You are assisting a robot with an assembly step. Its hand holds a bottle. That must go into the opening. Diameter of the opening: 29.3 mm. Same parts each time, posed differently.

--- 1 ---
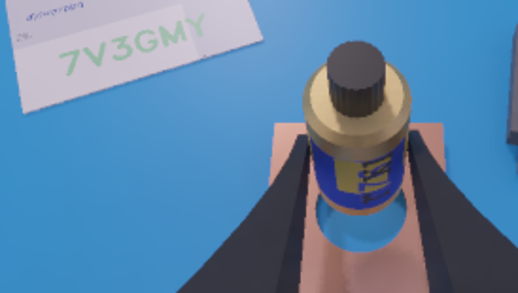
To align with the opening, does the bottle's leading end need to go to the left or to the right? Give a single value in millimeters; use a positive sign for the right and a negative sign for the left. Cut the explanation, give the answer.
0
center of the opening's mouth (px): (361, 207)
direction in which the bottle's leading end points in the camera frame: [-0.06, 0.51, 0.86]

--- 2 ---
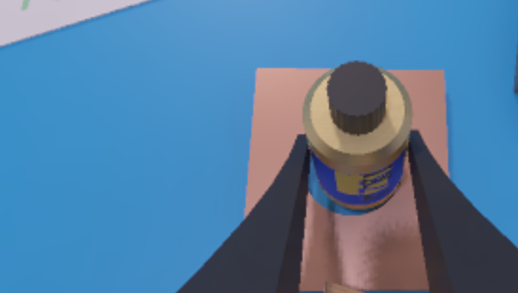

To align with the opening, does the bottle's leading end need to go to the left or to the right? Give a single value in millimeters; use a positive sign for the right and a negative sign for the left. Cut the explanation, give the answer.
-2
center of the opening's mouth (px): (353, 165)
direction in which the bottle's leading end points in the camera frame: [-0.07, 0.38, 0.92]

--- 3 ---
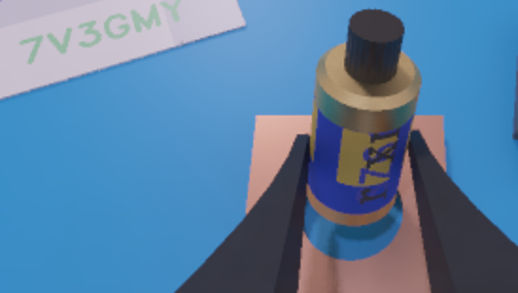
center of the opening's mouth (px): (351, 209)
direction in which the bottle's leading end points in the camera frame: [-0.16, 0.73, 0.66]

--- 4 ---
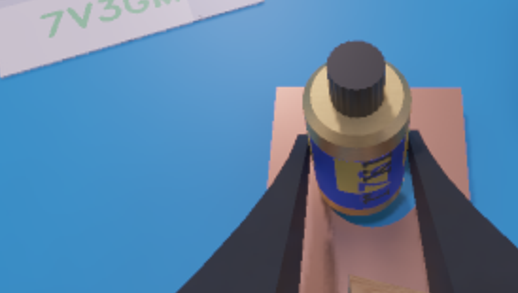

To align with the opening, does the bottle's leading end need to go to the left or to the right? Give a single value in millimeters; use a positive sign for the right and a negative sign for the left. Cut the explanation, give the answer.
4
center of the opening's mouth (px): (372, 178)
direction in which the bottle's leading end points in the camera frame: [-0.06, 0.51, 0.86]

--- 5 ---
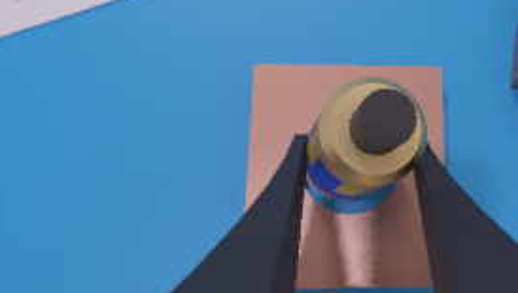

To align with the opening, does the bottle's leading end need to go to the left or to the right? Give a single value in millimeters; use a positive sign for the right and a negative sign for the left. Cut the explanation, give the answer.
2
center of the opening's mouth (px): (350, 164)
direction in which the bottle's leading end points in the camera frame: [-0.26, 0.23, 0.94]

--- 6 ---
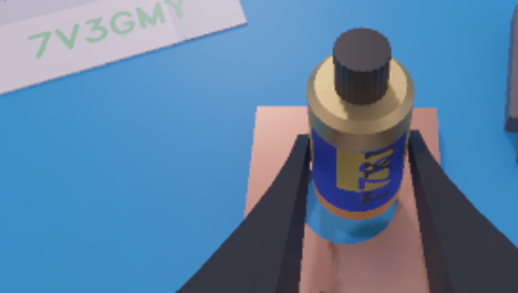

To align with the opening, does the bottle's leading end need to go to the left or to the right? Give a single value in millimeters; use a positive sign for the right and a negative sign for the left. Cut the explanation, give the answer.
-3
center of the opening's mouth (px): (348, 196)
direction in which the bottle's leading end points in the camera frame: [-0.09, 0.59, 0.80]

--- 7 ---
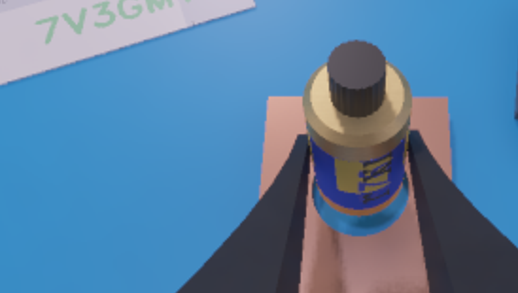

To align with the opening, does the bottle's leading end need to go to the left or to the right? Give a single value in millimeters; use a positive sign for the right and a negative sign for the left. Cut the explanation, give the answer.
0
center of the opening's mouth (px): (360, 188)
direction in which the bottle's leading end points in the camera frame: [-0.06, 0.51, 0.86]

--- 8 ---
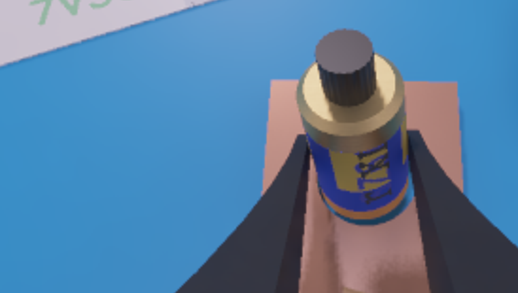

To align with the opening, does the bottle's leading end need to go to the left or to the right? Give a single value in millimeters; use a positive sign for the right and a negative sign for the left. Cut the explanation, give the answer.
1
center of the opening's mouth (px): (367, 176)
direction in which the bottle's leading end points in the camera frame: [0.02, 0.58, 0.81]
